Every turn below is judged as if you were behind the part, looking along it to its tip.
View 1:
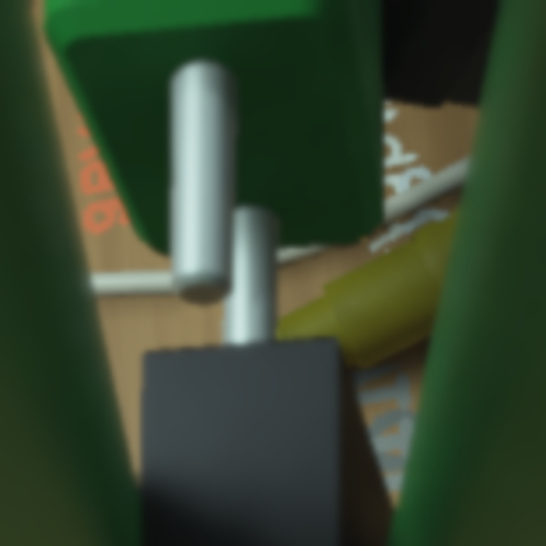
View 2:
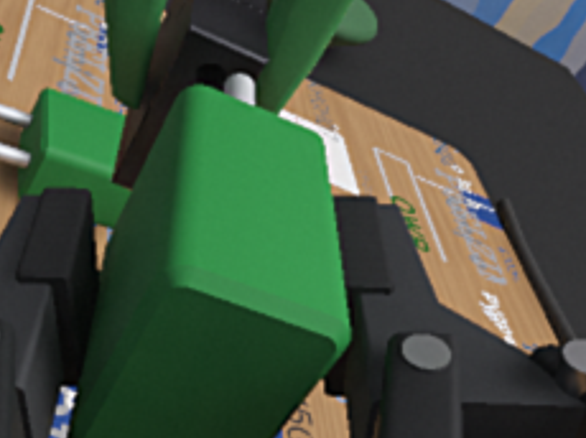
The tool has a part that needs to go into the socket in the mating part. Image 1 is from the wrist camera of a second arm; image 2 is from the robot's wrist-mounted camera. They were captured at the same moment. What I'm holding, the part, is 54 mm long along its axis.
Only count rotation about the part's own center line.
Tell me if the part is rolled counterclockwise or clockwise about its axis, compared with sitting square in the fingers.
Clockwise
